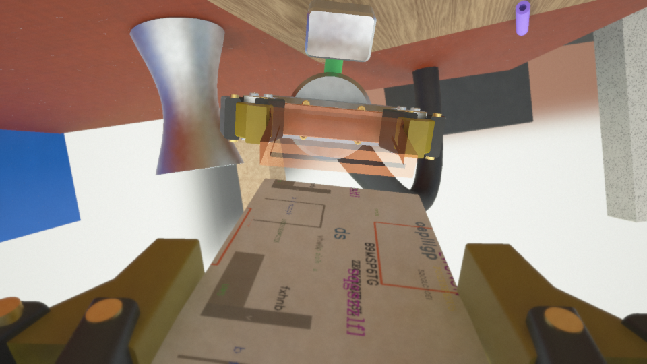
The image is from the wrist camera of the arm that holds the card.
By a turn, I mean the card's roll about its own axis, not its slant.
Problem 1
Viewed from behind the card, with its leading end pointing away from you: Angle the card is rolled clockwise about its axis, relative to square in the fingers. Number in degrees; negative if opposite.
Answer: 5

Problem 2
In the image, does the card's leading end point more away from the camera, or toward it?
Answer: Away

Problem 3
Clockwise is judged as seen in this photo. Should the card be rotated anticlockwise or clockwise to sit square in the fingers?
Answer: Anticlockwise
